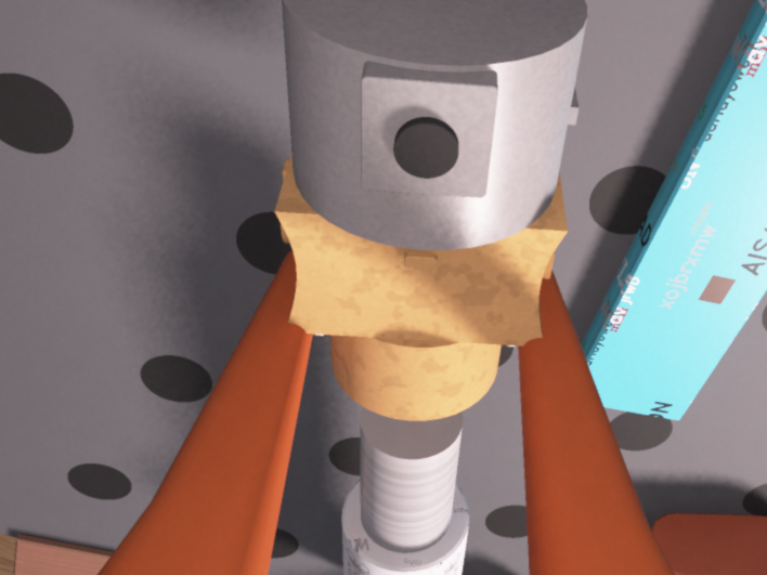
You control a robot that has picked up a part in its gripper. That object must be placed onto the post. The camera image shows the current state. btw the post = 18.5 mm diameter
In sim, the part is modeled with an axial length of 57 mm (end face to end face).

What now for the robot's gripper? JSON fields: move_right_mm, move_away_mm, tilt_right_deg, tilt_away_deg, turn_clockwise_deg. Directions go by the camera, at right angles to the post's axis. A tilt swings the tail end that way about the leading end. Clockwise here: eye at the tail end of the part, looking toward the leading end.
{"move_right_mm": 0.0, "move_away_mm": 8.8, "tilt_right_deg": 0, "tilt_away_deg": 0, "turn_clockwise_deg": 0}
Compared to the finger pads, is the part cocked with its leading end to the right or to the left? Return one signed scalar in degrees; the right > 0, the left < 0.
0
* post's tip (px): [411, 417]
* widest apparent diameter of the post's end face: 102 px
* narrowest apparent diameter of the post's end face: 80 px
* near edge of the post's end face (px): [409, 459]
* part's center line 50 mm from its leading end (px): [433, 54]
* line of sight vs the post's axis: 39°
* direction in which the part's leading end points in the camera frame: [-0.09, 0.74, 0.67]
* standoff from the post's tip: 25.1 mm
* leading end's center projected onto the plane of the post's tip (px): [409, 457]
